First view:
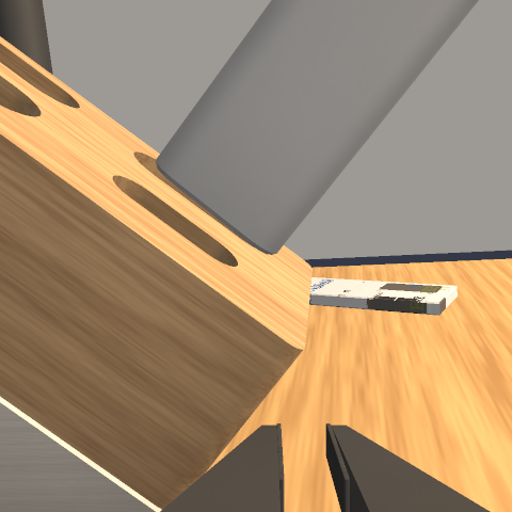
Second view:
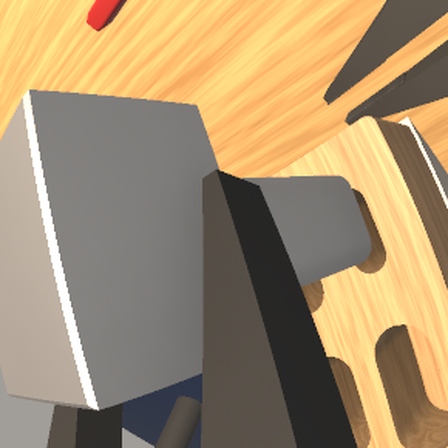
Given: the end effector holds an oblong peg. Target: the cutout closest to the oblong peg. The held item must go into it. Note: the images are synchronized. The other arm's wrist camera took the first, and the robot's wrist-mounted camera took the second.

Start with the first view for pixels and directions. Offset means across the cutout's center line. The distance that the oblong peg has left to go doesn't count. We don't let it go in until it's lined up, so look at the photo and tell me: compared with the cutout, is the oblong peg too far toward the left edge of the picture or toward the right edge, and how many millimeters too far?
Toward the right edge, 6.3 mm
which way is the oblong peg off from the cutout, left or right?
right
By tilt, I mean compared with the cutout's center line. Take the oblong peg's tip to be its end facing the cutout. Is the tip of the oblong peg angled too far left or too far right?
Too far left
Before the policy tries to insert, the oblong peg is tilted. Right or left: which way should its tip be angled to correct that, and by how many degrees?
Right, 1.8 degrees
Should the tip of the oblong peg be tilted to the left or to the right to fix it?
The tip should be tilted to the right.
